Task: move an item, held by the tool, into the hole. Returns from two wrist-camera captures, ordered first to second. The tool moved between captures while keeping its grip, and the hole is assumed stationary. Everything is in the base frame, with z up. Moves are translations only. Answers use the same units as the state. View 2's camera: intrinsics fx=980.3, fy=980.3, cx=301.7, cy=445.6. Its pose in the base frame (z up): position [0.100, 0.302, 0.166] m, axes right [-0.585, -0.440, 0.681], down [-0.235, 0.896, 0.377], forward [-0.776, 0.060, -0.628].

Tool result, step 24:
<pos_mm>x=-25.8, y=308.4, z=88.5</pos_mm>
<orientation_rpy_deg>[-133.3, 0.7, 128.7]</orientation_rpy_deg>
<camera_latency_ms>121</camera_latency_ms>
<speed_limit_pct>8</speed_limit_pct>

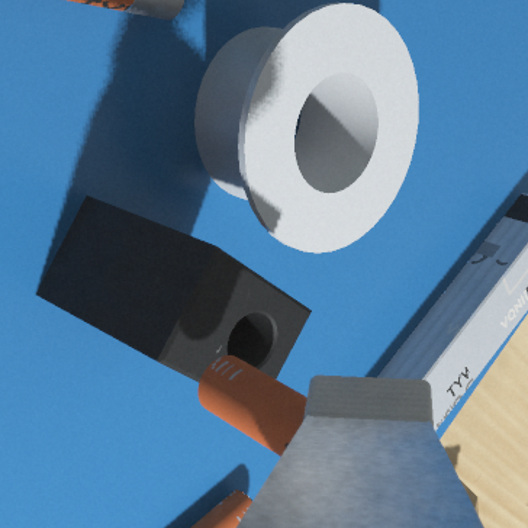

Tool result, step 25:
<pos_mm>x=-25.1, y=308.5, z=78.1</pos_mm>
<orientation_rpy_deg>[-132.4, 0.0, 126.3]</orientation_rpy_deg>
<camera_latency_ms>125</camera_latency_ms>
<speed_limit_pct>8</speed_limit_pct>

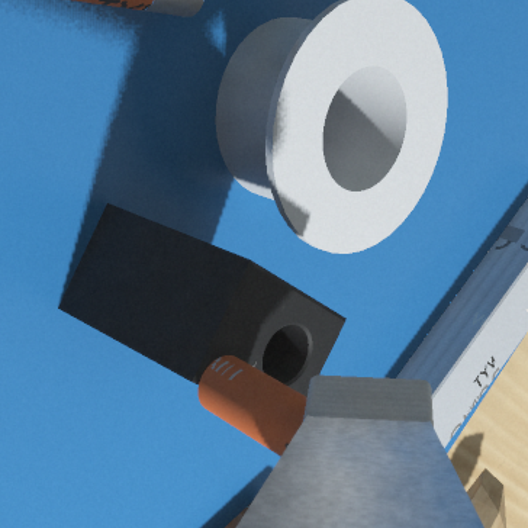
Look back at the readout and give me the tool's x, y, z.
x=-25.1, y=308.5, z=78.1

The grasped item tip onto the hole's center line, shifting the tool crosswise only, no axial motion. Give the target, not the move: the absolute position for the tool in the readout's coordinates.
x=-38.2, y=299.0, z=78.1

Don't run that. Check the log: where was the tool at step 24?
x=-25.8, y=308.4, z=88.5
